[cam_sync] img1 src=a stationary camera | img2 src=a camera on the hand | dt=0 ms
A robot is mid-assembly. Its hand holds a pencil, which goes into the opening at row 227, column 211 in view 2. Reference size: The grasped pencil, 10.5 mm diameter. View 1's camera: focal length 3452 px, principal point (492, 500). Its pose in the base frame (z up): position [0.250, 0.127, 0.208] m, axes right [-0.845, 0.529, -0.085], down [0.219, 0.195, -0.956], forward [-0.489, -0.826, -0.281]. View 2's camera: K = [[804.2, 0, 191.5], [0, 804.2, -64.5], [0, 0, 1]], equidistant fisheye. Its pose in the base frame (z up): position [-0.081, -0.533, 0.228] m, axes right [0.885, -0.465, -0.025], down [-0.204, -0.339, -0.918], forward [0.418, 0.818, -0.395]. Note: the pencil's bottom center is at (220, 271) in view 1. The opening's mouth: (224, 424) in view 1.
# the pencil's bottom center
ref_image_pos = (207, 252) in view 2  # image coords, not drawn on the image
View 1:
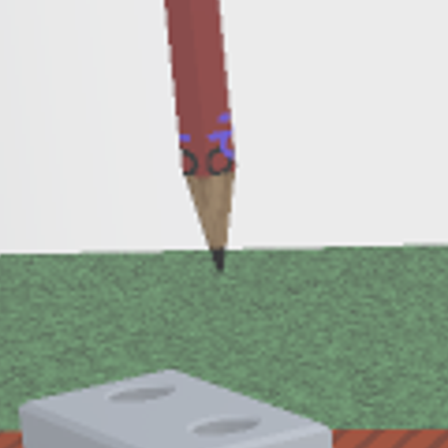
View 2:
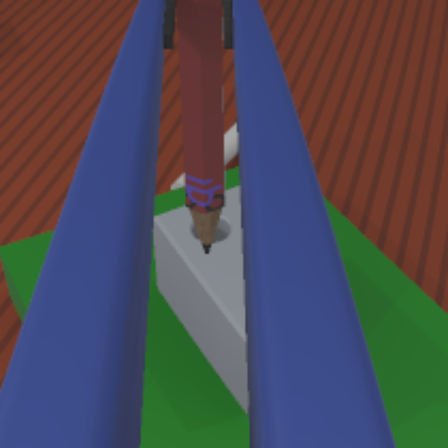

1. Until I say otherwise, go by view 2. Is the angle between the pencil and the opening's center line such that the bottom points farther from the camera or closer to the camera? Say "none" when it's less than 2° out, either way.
none

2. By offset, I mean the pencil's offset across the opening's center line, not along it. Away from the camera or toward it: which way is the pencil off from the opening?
toward
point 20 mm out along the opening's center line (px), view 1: (211, 309)
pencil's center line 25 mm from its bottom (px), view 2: (204, 177)
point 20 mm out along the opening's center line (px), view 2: (210, 177)
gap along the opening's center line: 20.0 mm
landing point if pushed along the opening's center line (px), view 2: (208, 303)
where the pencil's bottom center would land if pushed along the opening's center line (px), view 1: (232, 381)

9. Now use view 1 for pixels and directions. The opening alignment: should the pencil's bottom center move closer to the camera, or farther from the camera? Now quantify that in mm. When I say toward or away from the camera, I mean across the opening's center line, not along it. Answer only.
29.6 mm closer

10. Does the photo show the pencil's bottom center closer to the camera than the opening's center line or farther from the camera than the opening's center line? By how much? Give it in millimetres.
29.6 mm farther
